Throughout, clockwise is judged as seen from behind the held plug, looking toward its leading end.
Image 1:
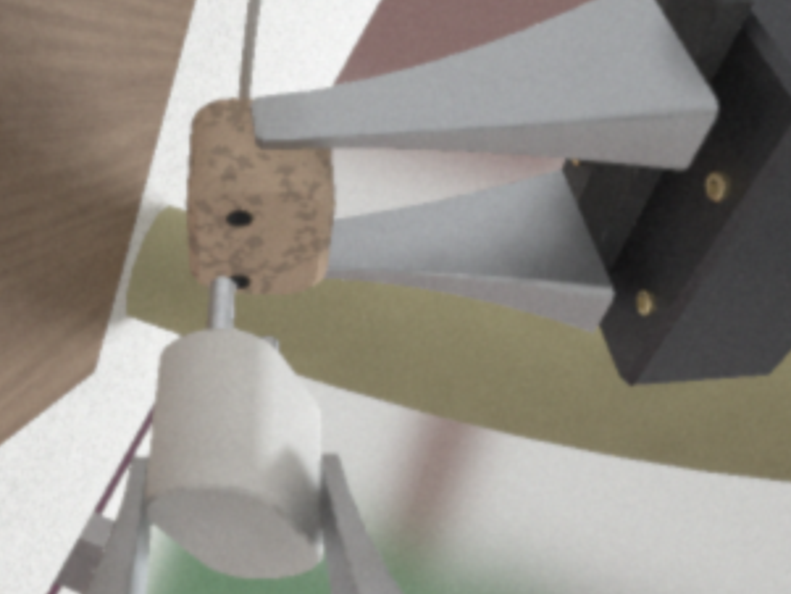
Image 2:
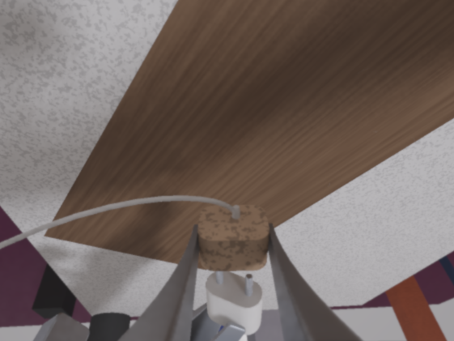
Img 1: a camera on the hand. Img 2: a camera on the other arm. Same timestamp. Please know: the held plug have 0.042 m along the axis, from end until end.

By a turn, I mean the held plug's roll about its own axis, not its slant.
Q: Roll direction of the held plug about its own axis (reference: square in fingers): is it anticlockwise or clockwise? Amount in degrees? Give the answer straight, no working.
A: Anticlockwise, 26°

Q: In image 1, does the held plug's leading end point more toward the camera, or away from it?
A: Away

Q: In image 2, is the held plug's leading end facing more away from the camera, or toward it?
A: Toward
